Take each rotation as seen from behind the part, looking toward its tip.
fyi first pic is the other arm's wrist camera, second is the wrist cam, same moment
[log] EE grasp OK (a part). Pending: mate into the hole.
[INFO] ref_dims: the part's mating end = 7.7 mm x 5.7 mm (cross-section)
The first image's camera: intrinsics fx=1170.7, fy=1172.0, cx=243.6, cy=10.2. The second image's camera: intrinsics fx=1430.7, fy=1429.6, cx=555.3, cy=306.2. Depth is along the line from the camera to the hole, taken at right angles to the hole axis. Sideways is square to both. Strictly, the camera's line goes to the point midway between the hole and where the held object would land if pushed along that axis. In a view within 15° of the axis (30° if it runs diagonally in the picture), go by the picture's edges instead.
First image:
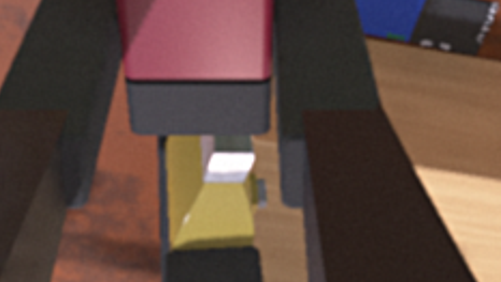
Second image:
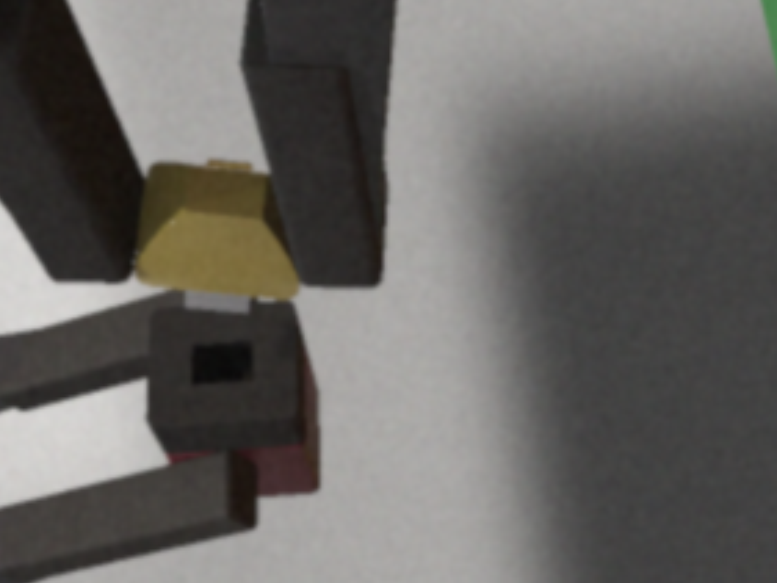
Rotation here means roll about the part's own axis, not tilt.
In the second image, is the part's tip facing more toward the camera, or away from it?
Away
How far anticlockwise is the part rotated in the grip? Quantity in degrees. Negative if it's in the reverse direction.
-1
